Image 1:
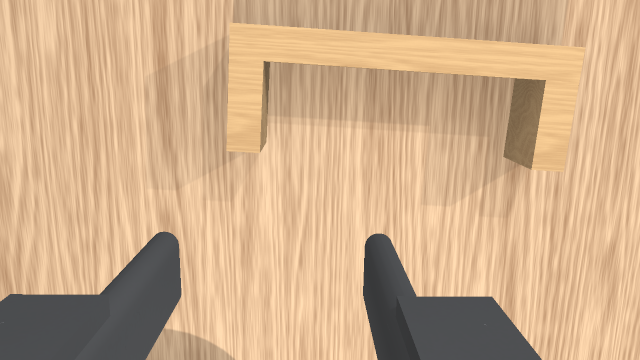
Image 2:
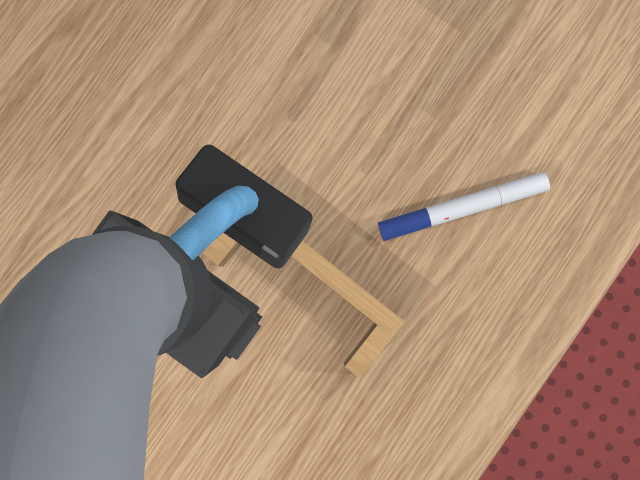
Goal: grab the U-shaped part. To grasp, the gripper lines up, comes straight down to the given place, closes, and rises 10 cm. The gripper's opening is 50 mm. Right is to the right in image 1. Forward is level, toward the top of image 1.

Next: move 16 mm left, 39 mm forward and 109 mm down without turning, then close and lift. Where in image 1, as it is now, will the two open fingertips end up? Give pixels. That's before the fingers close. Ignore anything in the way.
(201, 99) and (307, 101)

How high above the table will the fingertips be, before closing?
19 mm

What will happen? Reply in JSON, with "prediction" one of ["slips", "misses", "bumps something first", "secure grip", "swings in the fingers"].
{"prediction": "secure grip"}
